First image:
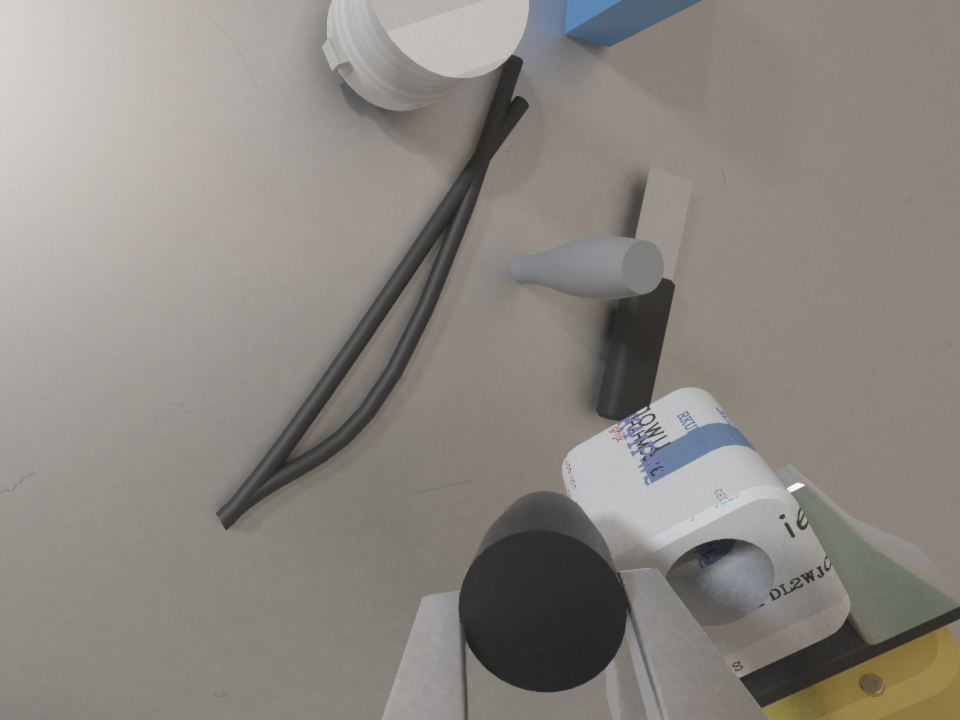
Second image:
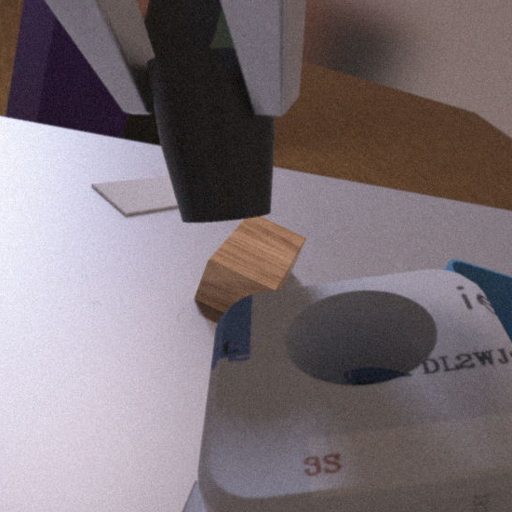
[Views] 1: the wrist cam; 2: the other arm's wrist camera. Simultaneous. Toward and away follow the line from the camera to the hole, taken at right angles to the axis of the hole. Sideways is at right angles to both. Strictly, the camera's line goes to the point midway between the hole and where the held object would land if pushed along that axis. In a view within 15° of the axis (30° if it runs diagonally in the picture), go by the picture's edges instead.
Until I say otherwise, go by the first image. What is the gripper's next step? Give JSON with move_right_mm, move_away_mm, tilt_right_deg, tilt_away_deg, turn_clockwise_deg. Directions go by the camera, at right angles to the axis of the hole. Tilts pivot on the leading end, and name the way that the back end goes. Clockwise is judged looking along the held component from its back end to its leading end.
{"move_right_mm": 26.2, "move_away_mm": 27.8, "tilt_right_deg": 1, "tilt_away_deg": 21, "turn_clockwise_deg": 0}
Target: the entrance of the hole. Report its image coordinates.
[718, 583]
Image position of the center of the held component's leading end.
[545, 537]
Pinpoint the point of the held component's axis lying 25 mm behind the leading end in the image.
[541, 602]
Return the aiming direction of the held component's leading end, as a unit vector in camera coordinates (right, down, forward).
[0.12, -0.08, 0.99]
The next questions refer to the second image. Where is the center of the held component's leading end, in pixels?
[226, 216]
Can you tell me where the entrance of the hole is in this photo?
[360, 332]
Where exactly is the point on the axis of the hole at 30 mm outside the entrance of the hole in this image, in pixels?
[339, 128]
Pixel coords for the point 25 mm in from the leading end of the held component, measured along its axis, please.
[211, 76]
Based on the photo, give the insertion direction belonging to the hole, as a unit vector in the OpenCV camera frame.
[0.12, 0.86, 0.49]
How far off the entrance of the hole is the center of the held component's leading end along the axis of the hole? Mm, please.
5.3 mm
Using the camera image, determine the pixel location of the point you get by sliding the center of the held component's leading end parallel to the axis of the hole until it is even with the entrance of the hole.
[232, 241]
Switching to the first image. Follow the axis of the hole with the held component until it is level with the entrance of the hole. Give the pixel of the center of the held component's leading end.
[541, 518]
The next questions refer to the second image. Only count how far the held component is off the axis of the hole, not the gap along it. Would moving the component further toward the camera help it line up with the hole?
Yes
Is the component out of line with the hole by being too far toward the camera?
No
